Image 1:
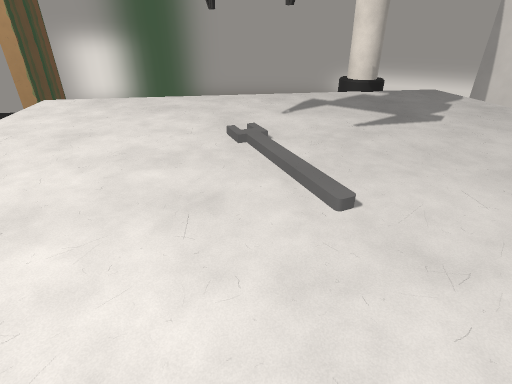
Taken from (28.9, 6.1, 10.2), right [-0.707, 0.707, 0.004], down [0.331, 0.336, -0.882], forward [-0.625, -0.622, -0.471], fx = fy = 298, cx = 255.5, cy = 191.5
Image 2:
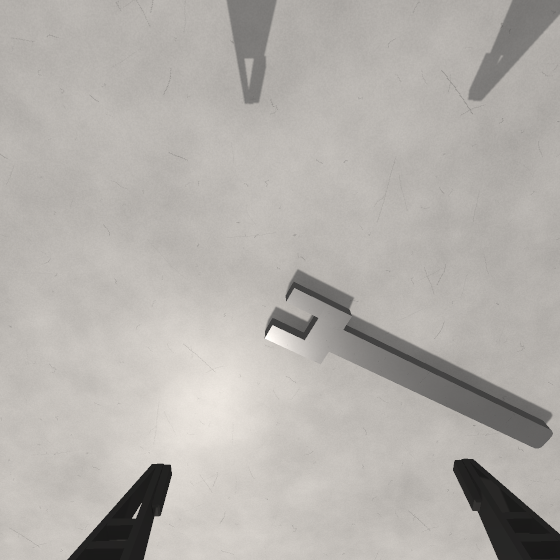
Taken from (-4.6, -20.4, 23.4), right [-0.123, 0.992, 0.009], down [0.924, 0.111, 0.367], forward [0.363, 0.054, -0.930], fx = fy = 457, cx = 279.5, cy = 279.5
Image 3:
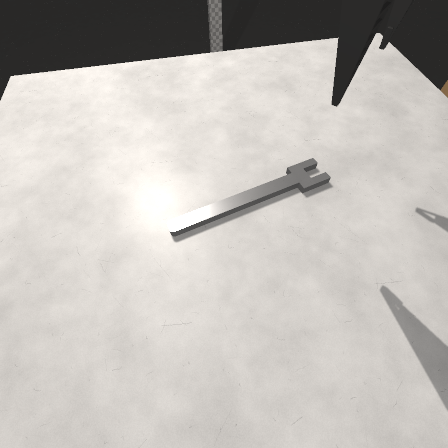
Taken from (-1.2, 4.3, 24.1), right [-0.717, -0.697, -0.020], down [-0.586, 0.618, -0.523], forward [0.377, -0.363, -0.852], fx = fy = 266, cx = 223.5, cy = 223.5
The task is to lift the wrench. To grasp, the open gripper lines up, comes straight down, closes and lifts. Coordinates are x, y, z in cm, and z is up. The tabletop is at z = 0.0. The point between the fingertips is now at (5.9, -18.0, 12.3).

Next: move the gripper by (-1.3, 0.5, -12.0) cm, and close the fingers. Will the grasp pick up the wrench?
No
